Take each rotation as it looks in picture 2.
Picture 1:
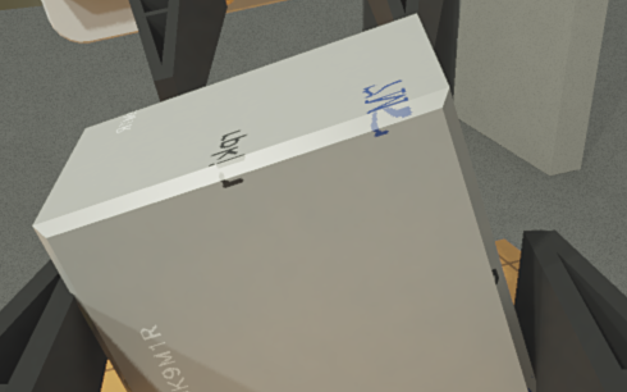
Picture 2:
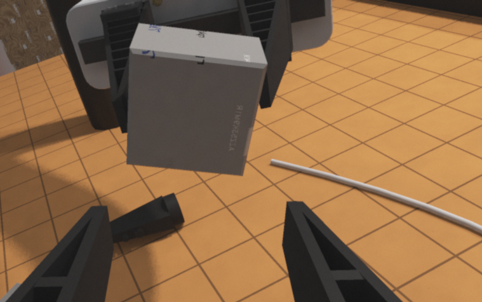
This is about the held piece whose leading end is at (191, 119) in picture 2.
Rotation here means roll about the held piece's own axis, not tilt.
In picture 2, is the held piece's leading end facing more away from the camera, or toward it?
Toward
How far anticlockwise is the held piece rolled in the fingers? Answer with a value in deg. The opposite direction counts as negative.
-18
